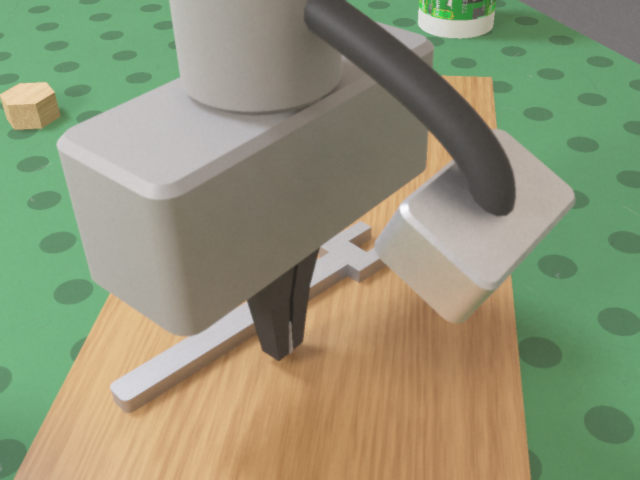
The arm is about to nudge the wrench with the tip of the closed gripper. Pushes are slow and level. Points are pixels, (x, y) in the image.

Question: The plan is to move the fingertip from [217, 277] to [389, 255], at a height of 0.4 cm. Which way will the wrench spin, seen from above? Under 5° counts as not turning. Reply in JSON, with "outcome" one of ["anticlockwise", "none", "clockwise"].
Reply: {"outcome": "clockwise"}
